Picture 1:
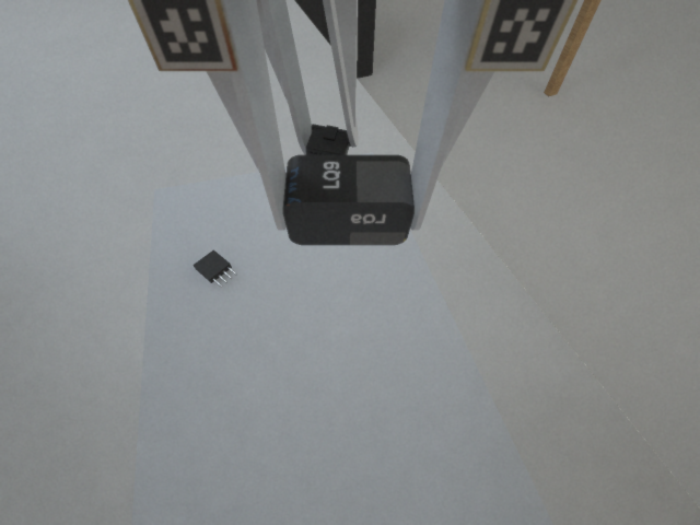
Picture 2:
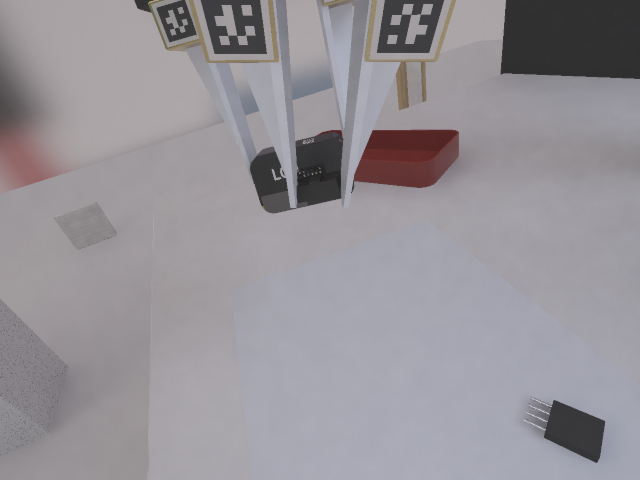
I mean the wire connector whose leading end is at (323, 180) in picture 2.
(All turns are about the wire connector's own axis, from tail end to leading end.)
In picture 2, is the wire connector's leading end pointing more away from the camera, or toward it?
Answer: Away
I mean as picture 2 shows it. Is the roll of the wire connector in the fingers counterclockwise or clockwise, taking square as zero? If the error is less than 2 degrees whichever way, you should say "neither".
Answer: Counterclockwise
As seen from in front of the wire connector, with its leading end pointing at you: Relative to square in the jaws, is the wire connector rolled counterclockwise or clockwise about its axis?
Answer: Clockwise
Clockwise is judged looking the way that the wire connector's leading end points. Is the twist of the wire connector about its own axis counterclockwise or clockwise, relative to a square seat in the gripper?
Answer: Counterclockwise
